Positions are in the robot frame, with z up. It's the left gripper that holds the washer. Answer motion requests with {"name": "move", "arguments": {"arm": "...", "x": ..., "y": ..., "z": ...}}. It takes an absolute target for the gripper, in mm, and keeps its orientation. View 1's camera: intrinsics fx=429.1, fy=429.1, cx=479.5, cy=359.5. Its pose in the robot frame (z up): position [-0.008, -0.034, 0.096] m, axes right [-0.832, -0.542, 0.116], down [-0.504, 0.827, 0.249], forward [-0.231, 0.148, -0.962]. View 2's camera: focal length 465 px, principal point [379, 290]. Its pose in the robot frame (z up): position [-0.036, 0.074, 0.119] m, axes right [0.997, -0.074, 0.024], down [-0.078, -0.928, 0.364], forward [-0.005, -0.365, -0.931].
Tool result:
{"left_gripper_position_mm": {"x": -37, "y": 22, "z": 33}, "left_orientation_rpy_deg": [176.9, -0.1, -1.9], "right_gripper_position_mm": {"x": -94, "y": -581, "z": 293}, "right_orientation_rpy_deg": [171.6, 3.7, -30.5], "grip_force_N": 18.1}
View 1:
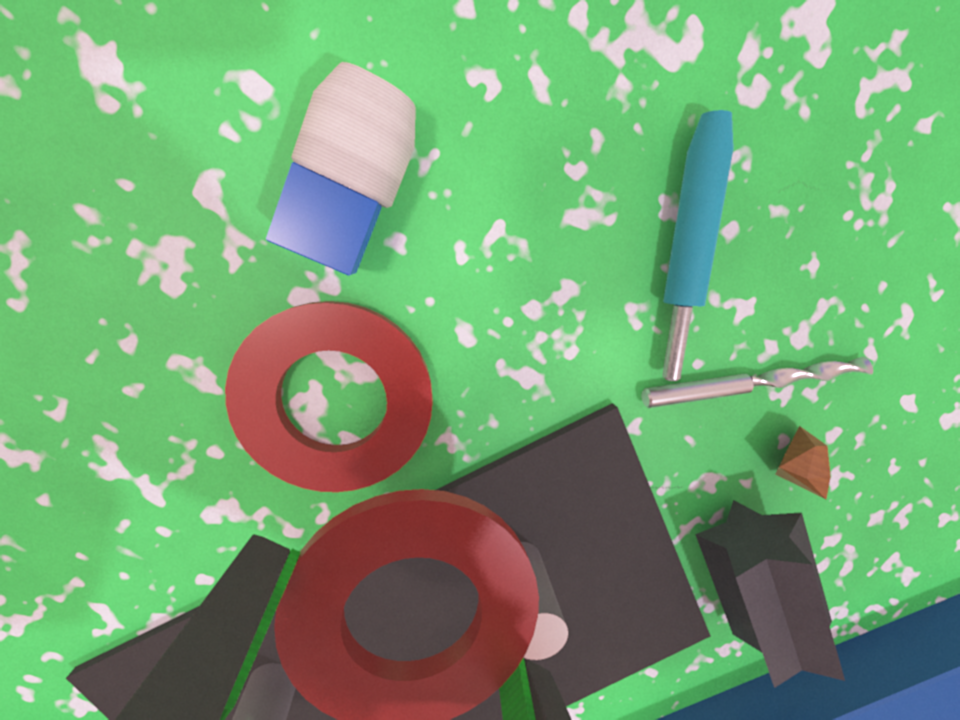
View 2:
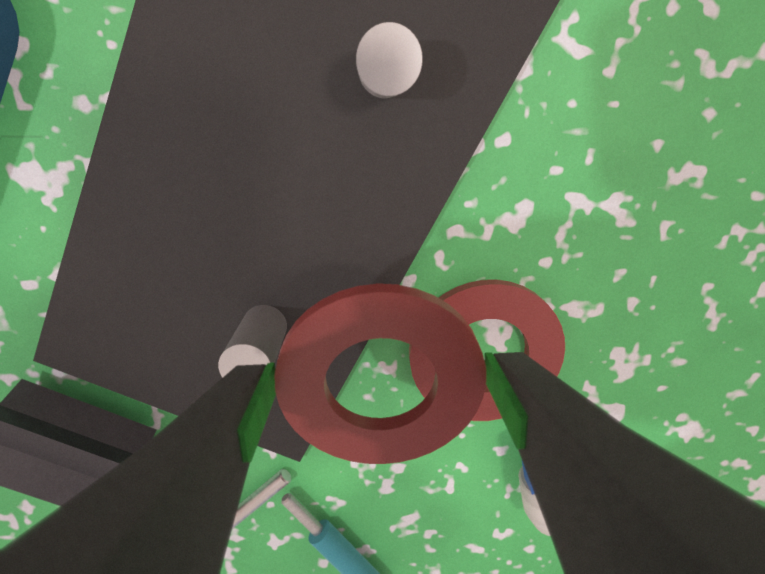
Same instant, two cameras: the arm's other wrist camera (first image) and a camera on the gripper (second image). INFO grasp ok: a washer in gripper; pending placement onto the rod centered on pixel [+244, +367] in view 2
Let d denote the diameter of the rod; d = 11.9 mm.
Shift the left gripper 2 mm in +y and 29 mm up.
{"name": "move", "arguments": {"arm": "left", "x": -37, "y": 24, "z": 62}}
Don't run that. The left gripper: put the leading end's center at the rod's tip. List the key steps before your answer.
Now at {"x": -37, "y": 22, "z": 33}
Move by {"x": -31, "y": 1, "z": -6}
x: -37 - 31 = -68
y: 22 + 1 = 23
z: 33 - 6 = 27
Final answer: {"name": "move", "arguments": {"arm": "left", "x": -68, "y": 23, "z": 27}}
